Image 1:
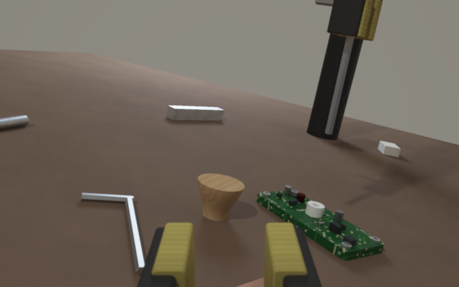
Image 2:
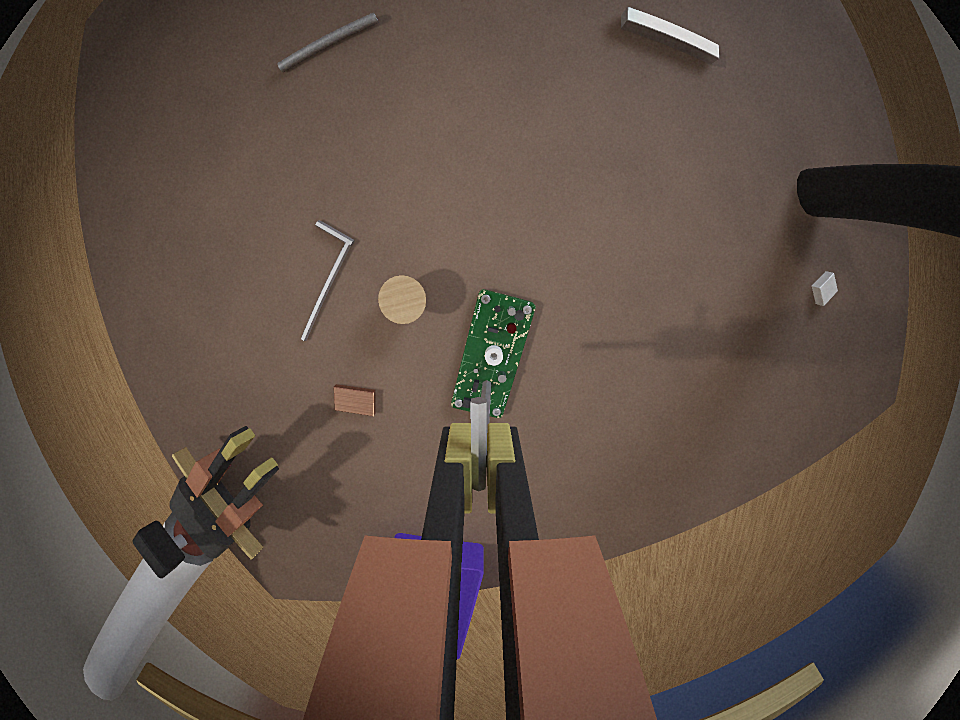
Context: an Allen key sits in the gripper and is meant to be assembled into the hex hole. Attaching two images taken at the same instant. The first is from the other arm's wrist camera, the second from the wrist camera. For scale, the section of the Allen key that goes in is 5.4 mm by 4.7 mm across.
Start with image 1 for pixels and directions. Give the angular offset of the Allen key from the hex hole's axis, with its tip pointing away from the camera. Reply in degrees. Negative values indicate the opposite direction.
2
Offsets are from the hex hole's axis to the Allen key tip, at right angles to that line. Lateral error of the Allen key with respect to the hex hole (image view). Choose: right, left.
Left
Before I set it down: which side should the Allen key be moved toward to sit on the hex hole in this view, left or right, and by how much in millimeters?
Right, 4 millimeters
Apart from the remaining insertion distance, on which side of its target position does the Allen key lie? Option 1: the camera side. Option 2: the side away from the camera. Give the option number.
1
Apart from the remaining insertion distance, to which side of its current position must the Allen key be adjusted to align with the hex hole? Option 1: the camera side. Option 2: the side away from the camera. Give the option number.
2
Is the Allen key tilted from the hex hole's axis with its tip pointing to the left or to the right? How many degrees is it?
right, 1 deg
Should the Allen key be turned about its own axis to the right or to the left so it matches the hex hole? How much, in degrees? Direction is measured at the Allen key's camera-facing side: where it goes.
Hard to tell from this view: somewhere between 39 deg left and 8 deg left. I'd look again from closer, or from another side.
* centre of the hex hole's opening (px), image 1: (316, 204)
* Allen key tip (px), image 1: (328, 133)
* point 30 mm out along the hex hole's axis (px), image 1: (326, 165)
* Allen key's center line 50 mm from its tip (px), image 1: (345, 60)
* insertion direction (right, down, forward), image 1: [-0.19, 0.95, 0.25]
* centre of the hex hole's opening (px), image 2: (494, 356)
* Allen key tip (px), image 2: (486, 384)
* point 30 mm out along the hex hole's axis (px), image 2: (495, 372)
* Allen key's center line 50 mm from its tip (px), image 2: (483, 429)
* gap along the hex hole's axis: 53 mm
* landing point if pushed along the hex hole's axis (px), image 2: (486, 354)
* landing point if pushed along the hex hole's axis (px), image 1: (310, 205)
